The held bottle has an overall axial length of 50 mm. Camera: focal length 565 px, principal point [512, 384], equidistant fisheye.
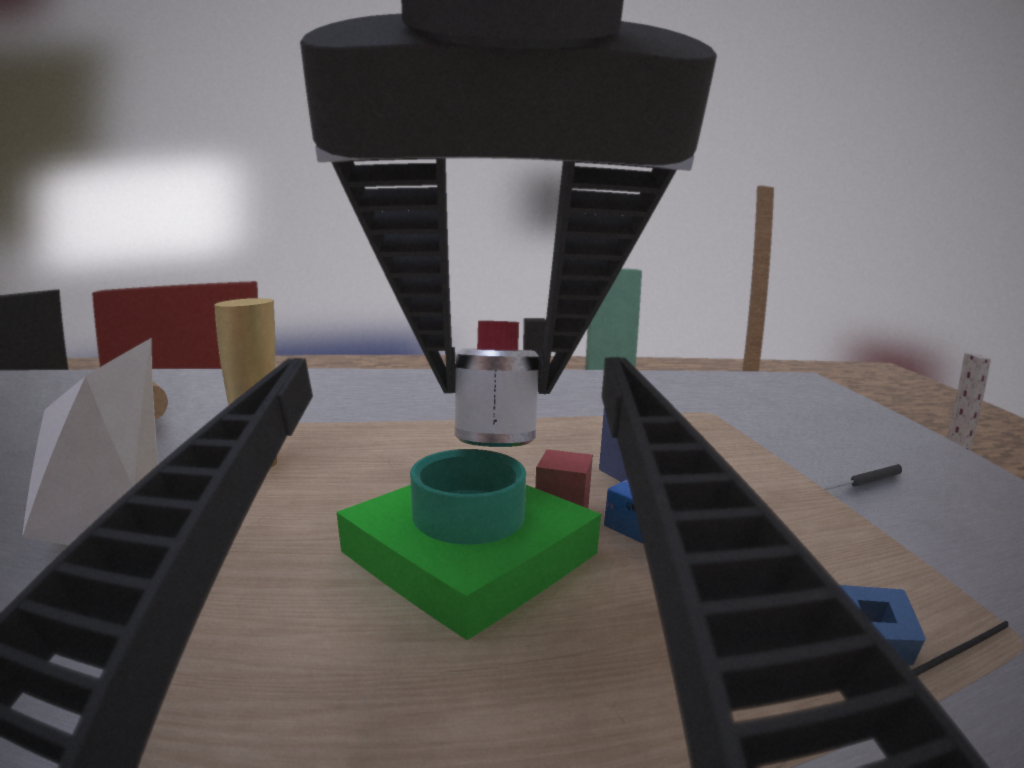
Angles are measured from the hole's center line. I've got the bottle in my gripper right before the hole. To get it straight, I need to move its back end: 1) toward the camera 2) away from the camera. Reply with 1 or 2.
1
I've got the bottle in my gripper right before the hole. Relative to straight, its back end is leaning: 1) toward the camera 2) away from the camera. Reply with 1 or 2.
2
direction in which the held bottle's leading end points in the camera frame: [-0.03, 1.00, 0.08]
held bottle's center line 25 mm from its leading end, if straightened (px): [496, 383]
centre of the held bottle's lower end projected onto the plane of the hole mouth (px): [494, 449]
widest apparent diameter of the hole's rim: 97 px
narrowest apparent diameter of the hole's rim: 40 px
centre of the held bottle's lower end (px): [495, 440]
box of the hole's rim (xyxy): [419, 451, 516, 491]
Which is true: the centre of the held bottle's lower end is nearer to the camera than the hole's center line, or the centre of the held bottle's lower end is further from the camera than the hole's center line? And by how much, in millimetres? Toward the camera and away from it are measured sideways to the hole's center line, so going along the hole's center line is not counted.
further, 22 mm
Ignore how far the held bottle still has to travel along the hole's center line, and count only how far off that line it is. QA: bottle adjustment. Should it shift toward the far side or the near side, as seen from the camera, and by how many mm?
Near side, 22 mm
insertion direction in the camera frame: [-0.03, 0.96, 0.27]
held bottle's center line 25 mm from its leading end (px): [496, 381]
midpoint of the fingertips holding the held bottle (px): [496, 384]
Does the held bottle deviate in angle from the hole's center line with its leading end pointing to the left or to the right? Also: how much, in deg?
left, 1°
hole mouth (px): [468, 470]
